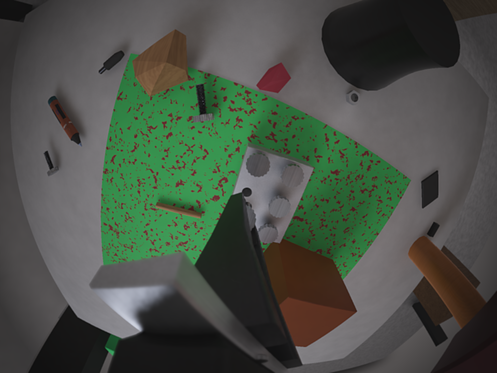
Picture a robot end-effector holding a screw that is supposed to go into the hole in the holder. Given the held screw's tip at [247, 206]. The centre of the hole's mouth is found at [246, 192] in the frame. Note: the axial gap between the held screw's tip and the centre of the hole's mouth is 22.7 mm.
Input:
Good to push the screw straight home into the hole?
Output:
Not yet. Swing the screw's rear end 7.2 deg right and 11.0 deg away from the camera, pivoting on its leading end. Shift the screw 2.3 mm toward the camera. Then push it straight in.
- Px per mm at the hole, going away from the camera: 1.0
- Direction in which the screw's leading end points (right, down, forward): [0.13, -0.17, 0.98]
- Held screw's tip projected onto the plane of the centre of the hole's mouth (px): [247, 194]
